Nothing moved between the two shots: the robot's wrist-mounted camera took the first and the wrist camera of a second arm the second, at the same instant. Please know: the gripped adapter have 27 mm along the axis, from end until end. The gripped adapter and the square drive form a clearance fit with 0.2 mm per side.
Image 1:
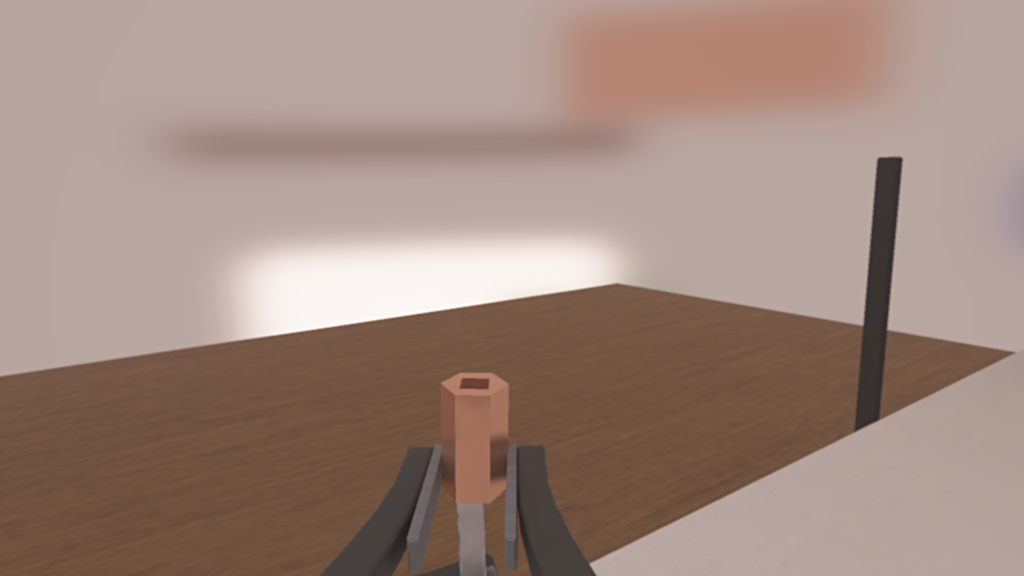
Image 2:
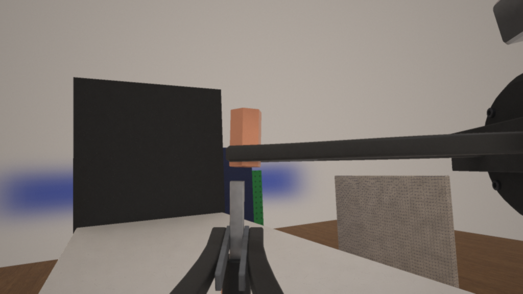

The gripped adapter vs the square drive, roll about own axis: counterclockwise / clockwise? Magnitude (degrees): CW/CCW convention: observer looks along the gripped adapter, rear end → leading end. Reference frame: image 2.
Clockwise, 8.7°
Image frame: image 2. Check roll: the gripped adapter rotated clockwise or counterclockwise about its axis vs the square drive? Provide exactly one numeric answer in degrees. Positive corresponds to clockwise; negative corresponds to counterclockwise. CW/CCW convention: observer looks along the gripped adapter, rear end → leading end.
8.7
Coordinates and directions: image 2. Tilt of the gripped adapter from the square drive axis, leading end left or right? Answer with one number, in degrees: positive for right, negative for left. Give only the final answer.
-1.0
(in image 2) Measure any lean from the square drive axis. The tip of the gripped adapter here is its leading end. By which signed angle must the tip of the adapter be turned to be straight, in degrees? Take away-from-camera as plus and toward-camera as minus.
+1.9°
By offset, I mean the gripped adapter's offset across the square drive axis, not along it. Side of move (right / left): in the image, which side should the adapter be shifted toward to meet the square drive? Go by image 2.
Left
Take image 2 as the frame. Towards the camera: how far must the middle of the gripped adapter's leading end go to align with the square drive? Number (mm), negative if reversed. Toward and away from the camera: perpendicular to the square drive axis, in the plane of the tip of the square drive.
1
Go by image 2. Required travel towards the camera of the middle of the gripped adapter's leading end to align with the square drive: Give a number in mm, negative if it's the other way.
1
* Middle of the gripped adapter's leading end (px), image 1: (474, 488)
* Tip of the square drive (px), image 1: (469, 505)
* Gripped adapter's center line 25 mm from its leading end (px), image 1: (474, 391)
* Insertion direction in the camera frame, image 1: [0.02, 0.98, 0.21]
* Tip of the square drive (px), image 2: (237, 181)
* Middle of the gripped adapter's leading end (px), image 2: (245, 166)
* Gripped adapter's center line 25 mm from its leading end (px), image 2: (246, 115)
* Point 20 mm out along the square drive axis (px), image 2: (237, 139)
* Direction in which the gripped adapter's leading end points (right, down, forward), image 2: [-0.02, 1.00, -0.10]
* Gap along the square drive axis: 7 mm
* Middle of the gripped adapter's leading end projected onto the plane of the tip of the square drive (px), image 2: (245, 181)
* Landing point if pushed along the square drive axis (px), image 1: (475, 513)
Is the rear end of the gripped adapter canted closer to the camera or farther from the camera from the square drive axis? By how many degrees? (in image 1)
Closer, 0.8°
